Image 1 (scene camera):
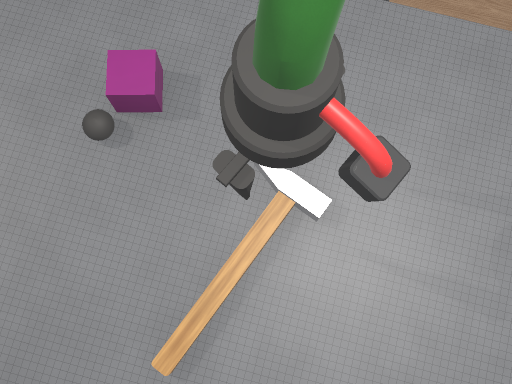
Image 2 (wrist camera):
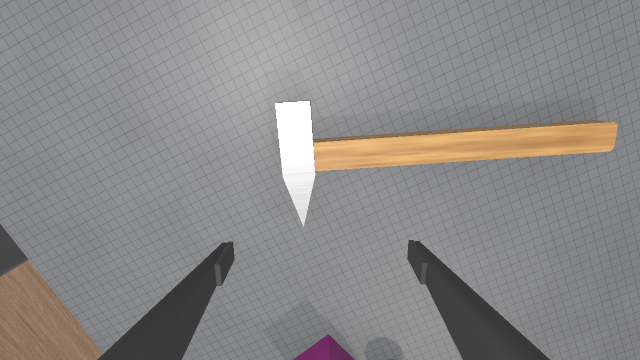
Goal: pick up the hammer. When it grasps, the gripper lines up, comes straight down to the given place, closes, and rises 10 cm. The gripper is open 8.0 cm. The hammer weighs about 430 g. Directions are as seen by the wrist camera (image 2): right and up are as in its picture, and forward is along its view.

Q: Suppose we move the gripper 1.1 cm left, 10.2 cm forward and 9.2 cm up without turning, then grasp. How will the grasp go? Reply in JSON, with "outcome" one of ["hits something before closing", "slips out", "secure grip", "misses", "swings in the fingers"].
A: {"outcome": "secure grip"}
